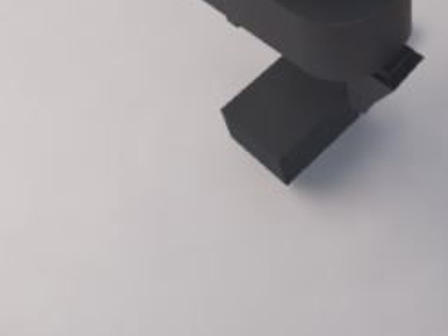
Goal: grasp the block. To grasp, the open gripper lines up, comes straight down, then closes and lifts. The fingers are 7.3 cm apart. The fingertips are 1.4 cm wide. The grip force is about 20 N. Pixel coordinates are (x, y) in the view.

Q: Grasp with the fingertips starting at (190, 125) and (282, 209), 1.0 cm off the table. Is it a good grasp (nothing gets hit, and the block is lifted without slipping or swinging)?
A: No
